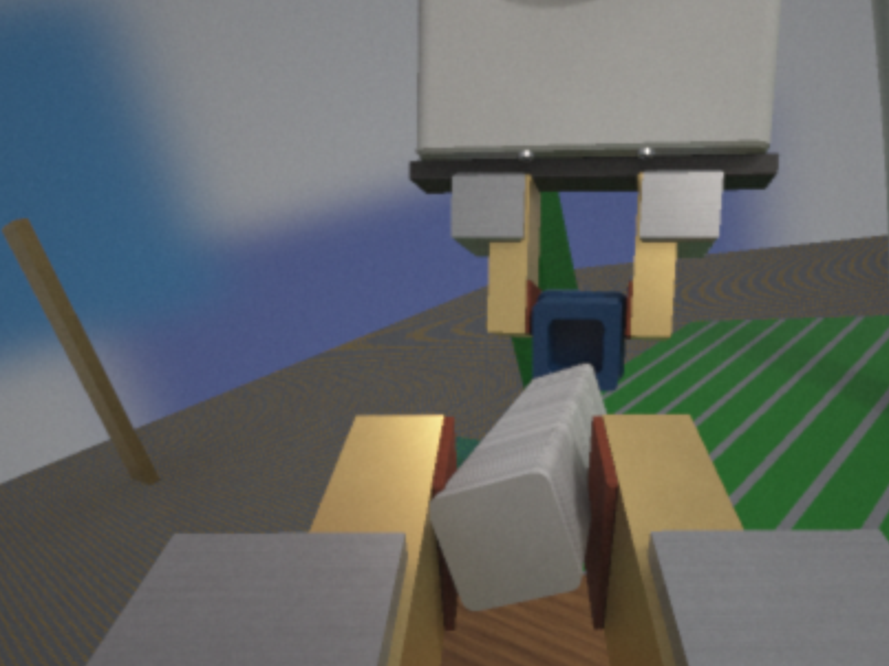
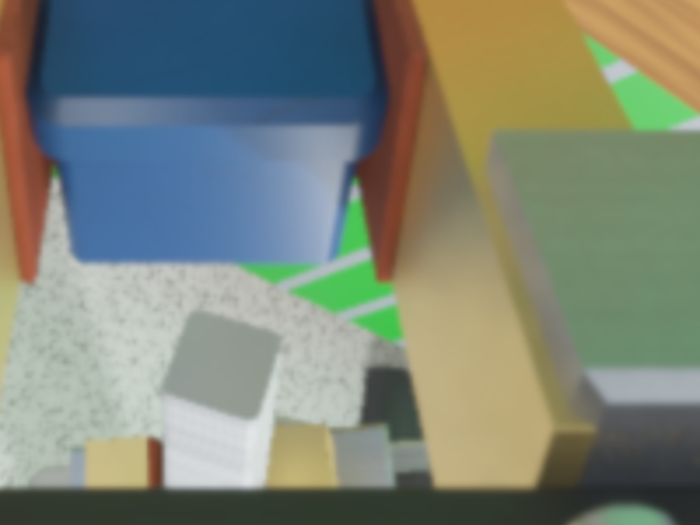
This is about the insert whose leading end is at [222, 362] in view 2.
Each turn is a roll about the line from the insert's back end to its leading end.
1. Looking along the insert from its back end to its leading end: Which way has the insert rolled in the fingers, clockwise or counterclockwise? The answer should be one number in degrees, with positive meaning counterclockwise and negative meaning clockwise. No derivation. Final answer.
18.5

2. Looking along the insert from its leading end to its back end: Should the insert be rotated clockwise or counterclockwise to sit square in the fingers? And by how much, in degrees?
Counterclockwise, 18.5 degrees

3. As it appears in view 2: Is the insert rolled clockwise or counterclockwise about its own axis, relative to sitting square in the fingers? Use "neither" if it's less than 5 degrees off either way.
Clockwise
